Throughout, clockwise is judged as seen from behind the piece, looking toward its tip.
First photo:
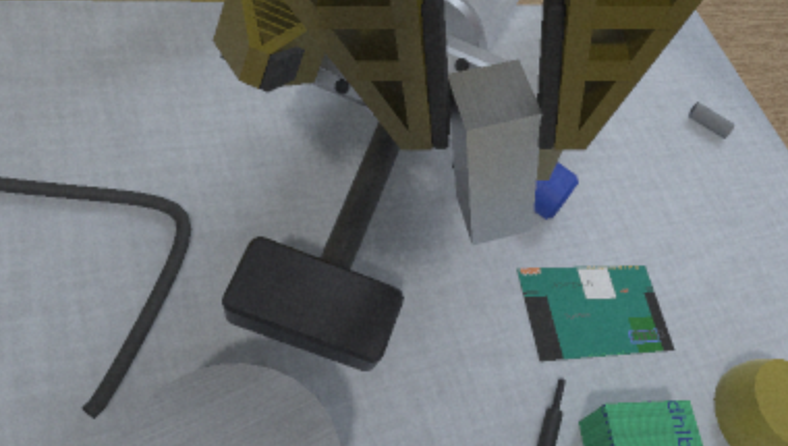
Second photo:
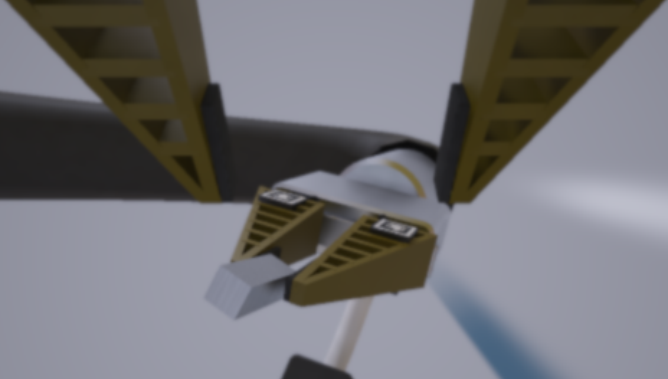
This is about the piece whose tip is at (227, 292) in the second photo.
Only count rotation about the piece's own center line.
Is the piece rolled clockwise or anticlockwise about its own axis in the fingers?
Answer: anticlockwise
